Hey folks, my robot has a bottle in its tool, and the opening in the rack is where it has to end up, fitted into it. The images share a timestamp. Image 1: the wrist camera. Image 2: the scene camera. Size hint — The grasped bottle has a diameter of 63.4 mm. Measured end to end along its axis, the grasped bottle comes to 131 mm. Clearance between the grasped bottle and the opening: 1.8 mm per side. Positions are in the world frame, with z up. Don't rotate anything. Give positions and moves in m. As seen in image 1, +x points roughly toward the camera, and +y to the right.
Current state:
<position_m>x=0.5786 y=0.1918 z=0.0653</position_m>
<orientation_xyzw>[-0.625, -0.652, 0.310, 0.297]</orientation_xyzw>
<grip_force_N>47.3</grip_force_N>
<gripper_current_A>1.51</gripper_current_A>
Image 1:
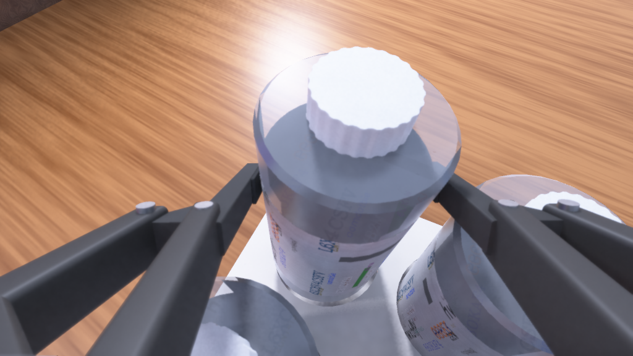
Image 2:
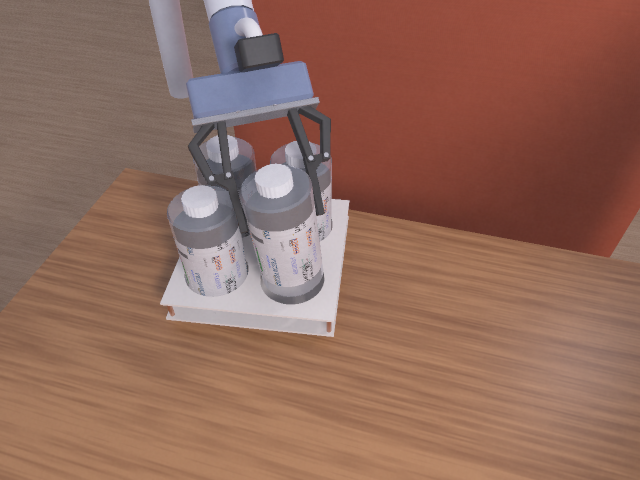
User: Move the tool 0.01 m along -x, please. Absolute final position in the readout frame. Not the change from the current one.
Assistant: x=0.5686 y=0.1918 z=0.0653
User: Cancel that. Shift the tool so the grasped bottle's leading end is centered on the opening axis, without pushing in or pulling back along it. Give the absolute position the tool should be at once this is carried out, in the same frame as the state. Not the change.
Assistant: x=0.5775 y=0.1931 z=0.0653
